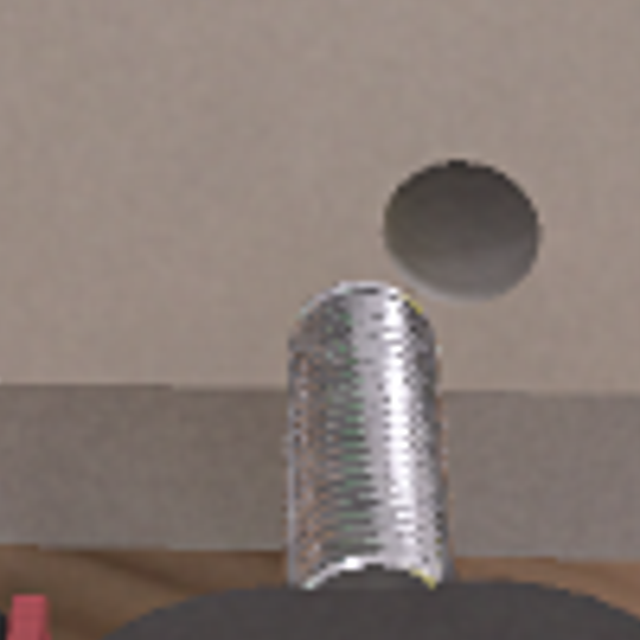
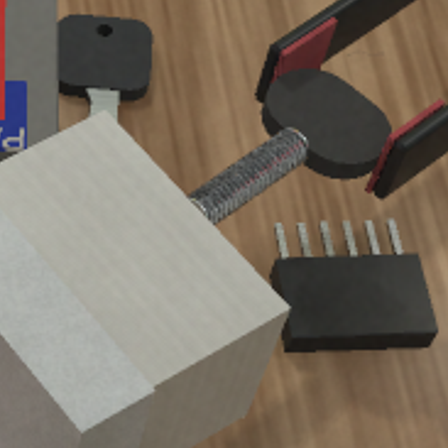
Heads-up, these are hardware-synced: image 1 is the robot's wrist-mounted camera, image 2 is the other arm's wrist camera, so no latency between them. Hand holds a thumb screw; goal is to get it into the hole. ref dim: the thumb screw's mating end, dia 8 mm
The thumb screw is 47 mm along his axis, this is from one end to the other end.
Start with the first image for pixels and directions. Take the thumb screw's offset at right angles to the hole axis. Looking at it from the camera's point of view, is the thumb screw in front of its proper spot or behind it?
behind
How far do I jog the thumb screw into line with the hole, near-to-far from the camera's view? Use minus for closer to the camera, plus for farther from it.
-0.9 mm
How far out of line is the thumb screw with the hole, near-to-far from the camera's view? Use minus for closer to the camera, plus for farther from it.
+0.9 mm
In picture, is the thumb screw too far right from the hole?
No
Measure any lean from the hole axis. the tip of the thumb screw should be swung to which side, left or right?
right
